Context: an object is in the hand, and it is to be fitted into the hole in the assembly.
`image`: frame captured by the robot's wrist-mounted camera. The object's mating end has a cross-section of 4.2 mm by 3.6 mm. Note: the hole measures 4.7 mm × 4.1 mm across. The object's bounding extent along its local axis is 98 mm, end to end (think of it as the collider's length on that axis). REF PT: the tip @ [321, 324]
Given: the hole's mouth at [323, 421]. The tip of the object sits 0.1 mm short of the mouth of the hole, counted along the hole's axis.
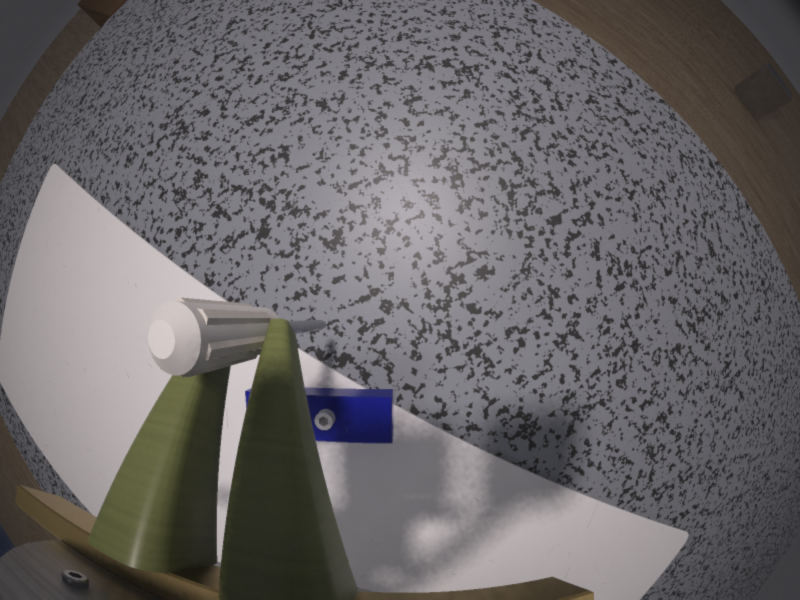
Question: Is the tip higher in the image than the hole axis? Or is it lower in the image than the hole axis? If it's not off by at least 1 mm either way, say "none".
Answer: Higher
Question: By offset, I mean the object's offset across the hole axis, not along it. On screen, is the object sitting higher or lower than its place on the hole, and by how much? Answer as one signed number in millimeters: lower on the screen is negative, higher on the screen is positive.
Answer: +41.7 mm
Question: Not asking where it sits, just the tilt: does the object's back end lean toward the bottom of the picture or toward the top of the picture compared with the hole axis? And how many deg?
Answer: 0.0°
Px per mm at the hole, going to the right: 2.2
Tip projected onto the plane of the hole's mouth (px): [321, 324]
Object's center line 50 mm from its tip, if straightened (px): [277, 329]
